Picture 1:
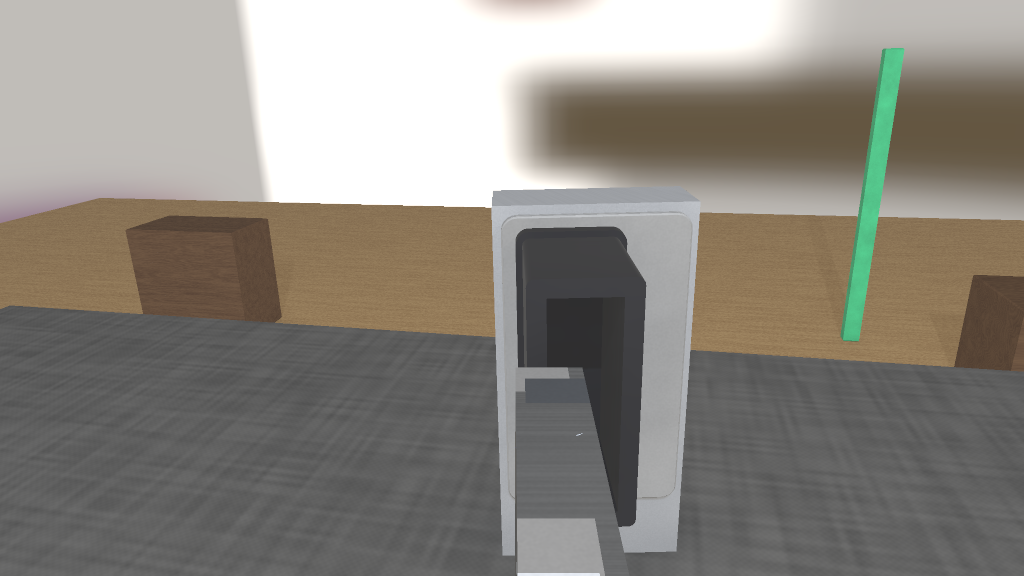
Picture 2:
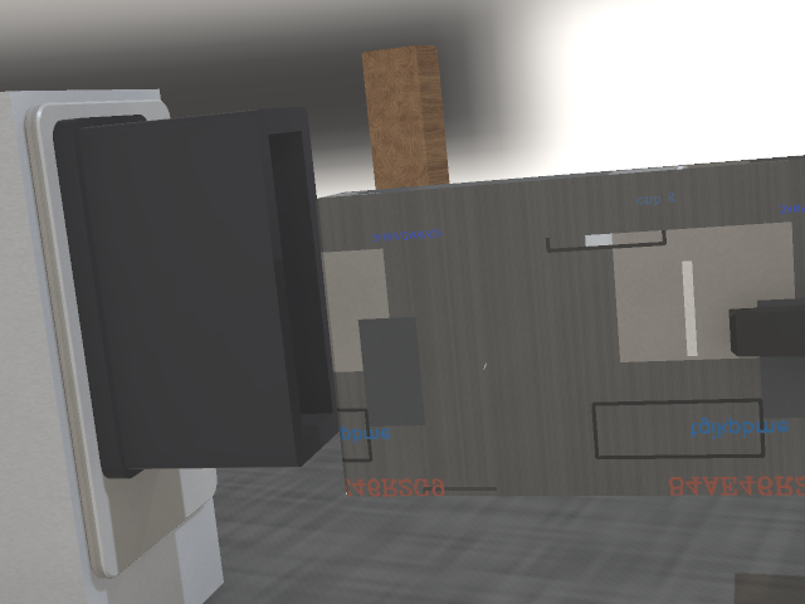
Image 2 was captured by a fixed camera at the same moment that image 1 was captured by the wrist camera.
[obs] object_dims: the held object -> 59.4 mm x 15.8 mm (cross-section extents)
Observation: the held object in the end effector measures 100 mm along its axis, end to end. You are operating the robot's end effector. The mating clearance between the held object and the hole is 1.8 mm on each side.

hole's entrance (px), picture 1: (584, 411)
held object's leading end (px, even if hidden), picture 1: (546, 473)
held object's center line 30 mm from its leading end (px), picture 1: (553, 557)
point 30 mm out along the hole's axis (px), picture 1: (599, 479)
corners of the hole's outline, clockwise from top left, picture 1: (546, 298), (625, 296), (617, 511), (547, 513)
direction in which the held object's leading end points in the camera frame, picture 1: [0.00, -0.32, 0.95]
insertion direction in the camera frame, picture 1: [-0.01, -0.32, 0.95]
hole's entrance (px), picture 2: (302, 282)
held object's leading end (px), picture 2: (342, 342)
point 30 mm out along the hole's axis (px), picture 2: (439, 274)
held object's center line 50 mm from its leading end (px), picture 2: (590, 331)
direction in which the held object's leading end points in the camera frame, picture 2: [-0.96, 0.05, 0.28]
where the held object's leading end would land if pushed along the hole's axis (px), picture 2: (291, 344)
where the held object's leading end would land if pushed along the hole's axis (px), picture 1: (544, 449)
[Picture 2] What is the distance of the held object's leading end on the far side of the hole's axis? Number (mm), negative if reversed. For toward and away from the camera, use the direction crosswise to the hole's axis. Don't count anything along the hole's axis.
-8.4
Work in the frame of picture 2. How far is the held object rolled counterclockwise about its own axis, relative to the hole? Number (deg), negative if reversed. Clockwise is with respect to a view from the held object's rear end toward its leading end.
-1
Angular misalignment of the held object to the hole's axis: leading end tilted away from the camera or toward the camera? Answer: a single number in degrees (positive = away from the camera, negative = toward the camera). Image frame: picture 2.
0
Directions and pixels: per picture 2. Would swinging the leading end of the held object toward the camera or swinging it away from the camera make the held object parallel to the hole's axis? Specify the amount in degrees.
0°
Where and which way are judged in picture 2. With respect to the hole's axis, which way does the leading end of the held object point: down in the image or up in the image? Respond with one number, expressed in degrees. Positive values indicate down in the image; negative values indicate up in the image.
0
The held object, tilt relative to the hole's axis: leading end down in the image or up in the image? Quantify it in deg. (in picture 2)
0°
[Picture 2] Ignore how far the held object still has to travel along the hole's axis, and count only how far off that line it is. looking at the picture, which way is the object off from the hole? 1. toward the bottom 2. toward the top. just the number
1
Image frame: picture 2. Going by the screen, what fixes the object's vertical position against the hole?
Bring it higher
